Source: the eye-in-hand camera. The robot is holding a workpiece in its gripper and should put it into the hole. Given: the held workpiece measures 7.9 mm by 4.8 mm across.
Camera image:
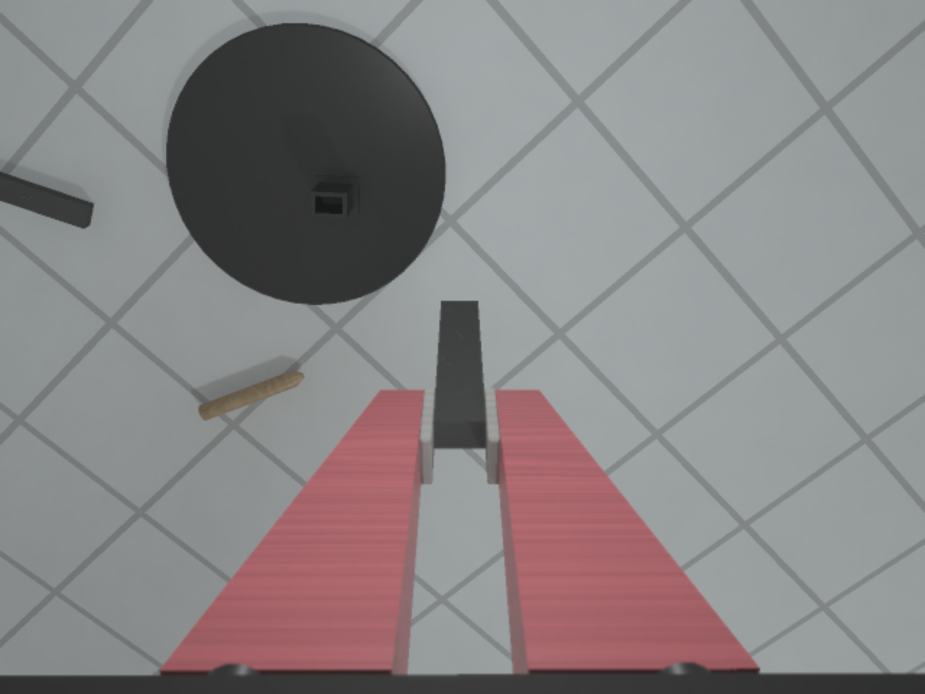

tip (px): [459, 311]
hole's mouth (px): [328, 205]
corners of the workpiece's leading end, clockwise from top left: [441, 301], [478, 301], [478, 321], [441, 321]
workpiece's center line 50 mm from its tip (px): [459, 420]
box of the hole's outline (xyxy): [314, 196, 342, 214]
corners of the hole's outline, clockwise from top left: [314, 196], [342, 197], [342, 214], [315, 213]
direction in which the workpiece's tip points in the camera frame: [0.00, -0.38, 0.92]
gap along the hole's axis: 81.8 mm
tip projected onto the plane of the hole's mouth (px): [459, 221]
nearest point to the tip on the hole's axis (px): [269, 288]
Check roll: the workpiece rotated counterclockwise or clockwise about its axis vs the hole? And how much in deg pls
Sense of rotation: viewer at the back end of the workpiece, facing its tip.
counterclockwise, 3°
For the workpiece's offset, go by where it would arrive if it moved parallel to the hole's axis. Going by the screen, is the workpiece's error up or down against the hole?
The error is down on the screen.
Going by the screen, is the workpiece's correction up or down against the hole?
The correction is up on the screen.
